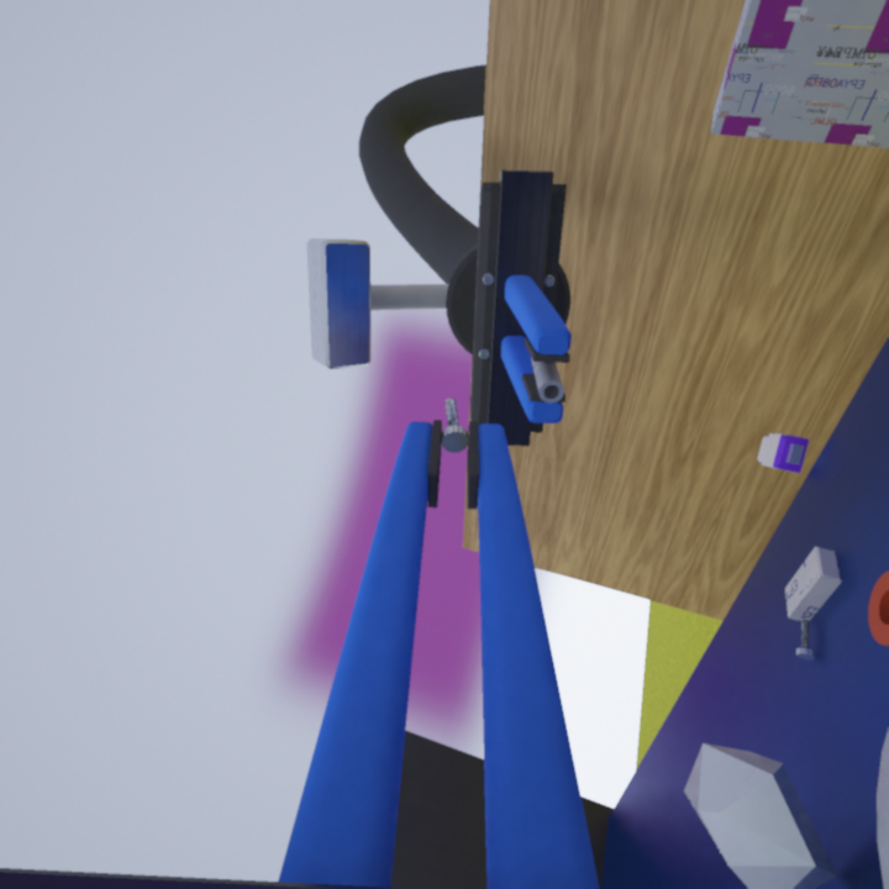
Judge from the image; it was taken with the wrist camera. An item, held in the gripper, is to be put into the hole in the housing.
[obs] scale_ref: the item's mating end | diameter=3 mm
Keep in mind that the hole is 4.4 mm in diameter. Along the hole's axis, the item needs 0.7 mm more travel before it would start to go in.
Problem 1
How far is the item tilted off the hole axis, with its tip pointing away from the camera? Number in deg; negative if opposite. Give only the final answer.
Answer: -7
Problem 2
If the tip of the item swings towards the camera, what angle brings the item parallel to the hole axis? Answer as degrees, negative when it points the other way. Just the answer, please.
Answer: -7
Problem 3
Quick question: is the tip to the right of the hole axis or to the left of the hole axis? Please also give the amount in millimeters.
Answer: left, 28.0 mm
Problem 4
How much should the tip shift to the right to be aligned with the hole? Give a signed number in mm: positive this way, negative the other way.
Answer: 28.0
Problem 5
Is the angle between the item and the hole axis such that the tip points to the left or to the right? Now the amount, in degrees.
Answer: left, 4°
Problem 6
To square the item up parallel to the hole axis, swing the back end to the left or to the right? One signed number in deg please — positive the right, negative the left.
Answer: -4
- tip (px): [450, 402]
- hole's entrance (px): [551, 392]
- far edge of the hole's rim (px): [551, 399]
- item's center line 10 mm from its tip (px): [453, 423]
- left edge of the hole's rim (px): [543, 392]
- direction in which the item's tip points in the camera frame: [-0.06, -0.64, 0.77]
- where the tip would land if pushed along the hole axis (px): [450, 400]
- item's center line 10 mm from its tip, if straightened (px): [449, 420]
